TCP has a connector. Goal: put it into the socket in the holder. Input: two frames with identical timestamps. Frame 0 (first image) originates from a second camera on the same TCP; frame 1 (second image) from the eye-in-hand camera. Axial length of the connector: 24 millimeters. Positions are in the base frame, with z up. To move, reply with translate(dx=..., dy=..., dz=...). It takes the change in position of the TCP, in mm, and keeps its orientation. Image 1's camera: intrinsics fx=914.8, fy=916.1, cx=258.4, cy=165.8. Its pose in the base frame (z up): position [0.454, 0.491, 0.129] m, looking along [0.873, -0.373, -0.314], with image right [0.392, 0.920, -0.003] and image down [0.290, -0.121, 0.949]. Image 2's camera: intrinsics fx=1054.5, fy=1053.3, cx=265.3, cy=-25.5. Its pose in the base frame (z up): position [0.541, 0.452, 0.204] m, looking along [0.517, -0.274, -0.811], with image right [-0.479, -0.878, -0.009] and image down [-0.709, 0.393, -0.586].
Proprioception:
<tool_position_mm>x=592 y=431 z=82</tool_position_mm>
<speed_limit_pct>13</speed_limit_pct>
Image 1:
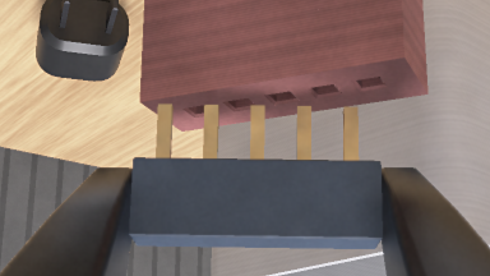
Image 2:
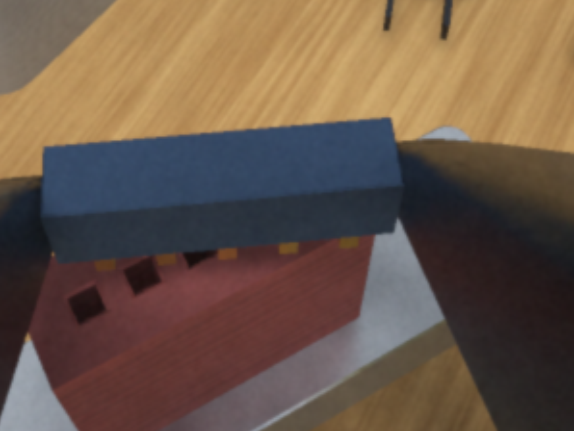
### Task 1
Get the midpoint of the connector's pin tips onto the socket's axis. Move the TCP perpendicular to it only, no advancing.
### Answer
translate(dx=3, dy=3, dz=0)
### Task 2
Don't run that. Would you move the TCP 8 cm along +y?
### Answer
translate(dx=0, dy=80, dz=0)
